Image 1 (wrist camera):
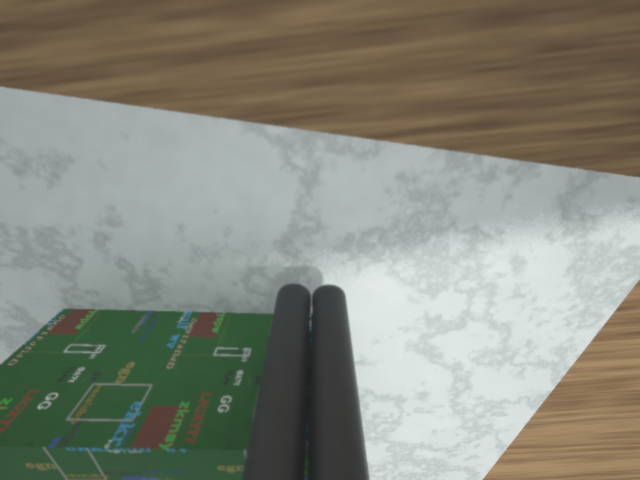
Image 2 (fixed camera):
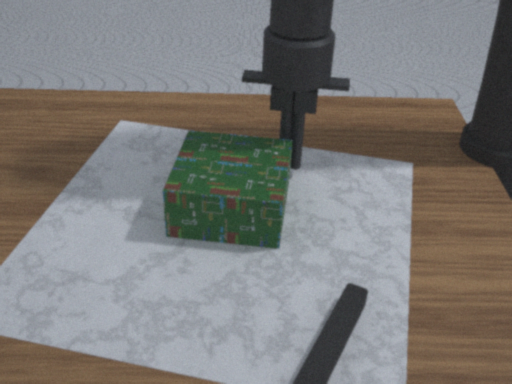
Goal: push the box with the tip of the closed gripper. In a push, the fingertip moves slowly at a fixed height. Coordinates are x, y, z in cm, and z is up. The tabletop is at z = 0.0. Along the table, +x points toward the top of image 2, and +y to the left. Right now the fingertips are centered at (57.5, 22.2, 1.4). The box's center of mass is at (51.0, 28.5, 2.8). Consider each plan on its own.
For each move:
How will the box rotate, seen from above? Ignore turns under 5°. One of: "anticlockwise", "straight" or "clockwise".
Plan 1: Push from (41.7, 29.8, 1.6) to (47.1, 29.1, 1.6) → straight
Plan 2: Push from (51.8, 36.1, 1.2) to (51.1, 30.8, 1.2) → straight
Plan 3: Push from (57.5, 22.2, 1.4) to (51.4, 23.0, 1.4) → clockwise
